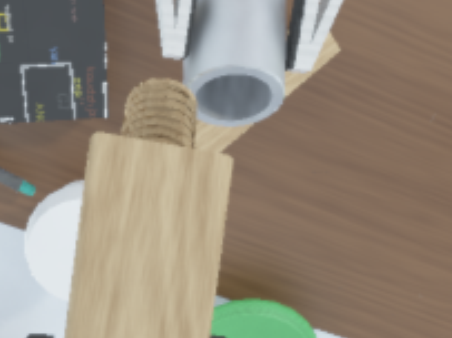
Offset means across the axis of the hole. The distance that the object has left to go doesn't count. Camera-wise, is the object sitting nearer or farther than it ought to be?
nearer

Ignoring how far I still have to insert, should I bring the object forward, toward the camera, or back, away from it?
I should bring it back.

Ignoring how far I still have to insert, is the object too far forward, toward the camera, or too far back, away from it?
It's too far forward.

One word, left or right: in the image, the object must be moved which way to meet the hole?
right

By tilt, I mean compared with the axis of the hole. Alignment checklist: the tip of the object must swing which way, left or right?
left

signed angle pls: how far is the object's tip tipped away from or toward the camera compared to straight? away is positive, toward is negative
+11°

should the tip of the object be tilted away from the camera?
no
